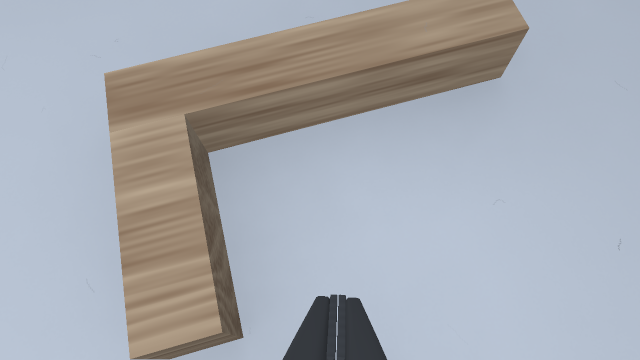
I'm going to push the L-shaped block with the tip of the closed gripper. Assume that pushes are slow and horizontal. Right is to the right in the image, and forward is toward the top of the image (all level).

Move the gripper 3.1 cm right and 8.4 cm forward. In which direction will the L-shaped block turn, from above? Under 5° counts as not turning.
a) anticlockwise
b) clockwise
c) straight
a
